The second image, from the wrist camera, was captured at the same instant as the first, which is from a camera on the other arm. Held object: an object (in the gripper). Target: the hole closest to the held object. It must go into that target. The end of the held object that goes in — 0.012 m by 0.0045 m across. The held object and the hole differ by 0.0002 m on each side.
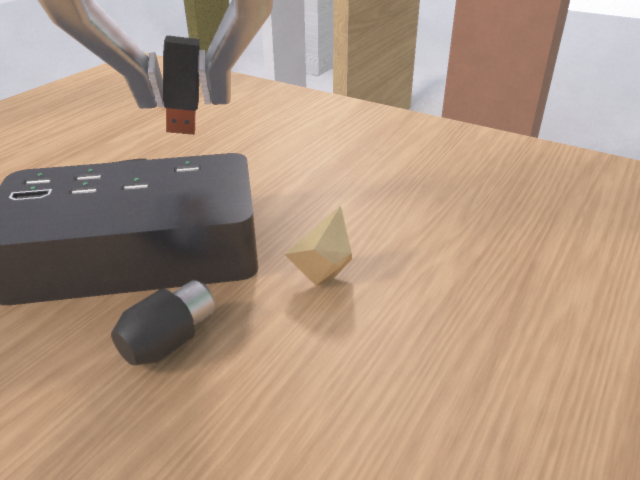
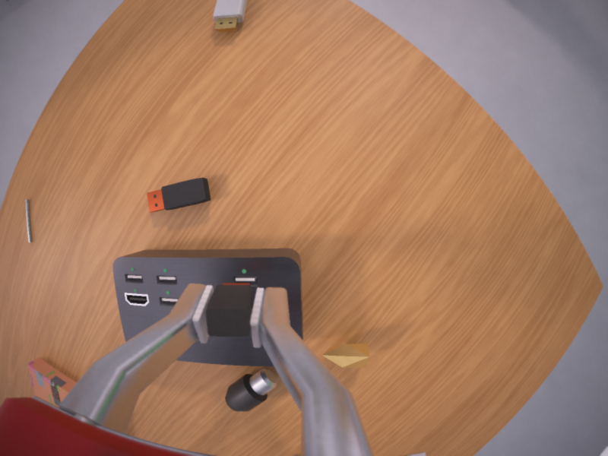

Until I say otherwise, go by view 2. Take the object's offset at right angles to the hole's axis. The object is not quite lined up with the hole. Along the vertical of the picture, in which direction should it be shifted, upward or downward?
Downward

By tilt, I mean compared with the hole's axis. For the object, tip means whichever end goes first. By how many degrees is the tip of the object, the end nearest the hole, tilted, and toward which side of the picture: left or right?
9.3° to the left
